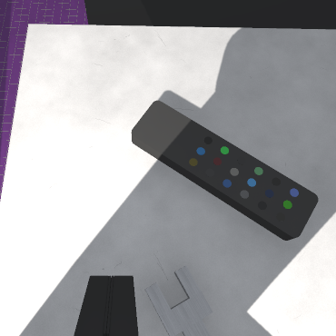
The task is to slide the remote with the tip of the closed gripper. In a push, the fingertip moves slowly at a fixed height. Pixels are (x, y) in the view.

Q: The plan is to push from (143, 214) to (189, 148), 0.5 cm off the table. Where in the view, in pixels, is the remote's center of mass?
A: (219, 167)

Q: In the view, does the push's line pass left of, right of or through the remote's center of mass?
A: Left of it

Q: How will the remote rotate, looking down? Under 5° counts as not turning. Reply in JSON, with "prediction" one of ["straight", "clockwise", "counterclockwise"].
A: {"prediction": "clockwise"}
